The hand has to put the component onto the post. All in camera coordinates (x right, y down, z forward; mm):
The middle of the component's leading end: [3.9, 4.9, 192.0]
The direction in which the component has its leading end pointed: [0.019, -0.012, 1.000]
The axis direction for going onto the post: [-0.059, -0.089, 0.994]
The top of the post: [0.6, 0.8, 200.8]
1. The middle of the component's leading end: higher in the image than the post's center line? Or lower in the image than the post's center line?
Lower
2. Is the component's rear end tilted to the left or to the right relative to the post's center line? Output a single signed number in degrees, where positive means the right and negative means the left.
-4.5
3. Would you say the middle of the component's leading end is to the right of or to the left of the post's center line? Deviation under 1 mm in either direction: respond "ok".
Right
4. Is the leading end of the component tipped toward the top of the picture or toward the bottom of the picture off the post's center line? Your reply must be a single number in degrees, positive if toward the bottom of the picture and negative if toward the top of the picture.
4.4
